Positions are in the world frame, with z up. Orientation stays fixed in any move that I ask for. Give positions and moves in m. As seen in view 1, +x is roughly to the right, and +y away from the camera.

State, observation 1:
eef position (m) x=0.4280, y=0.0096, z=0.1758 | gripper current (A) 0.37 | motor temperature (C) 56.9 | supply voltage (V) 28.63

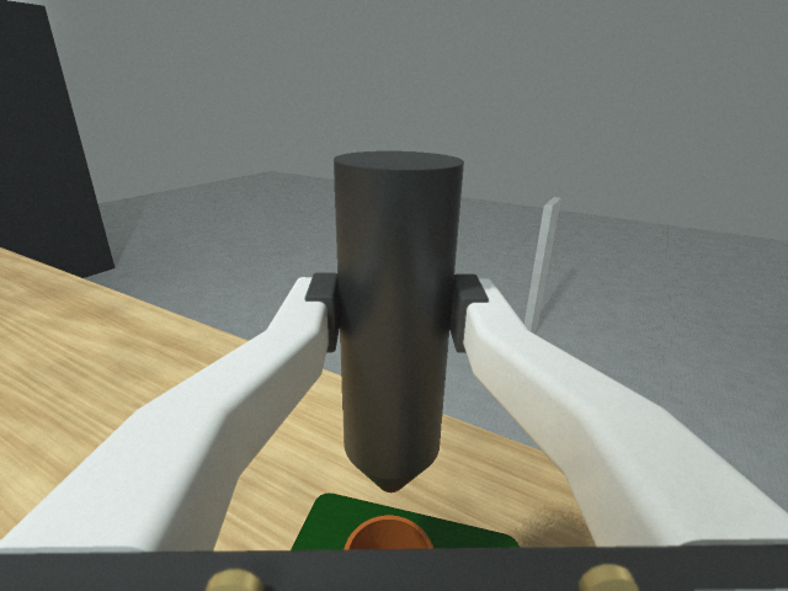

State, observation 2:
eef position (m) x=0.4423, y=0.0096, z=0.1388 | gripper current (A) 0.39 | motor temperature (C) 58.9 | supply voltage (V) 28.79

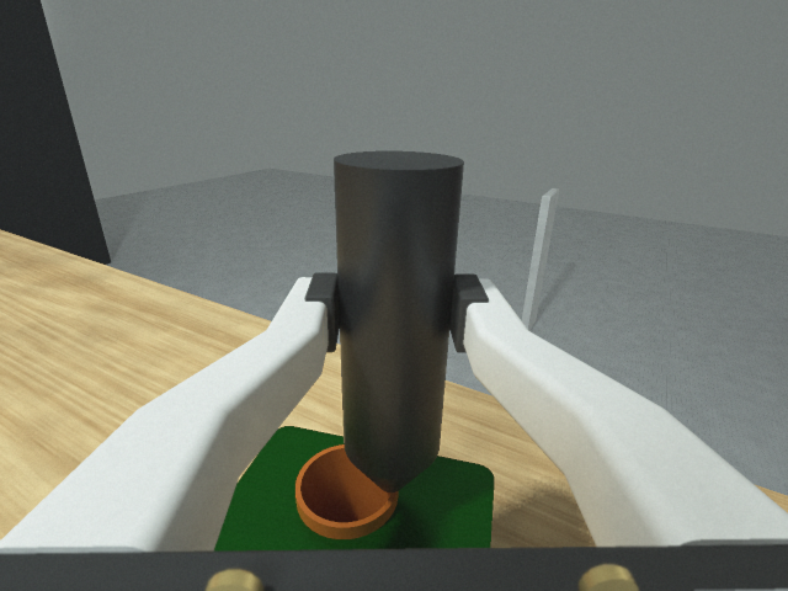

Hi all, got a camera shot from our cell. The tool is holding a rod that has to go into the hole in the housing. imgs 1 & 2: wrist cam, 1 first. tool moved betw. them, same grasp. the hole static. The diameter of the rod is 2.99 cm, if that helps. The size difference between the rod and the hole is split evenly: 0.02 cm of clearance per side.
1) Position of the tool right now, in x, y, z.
x=0.4423, y=0.0096, z=0.1388
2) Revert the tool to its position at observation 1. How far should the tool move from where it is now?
x=-0.0143, y=0.0000, z=0.0370
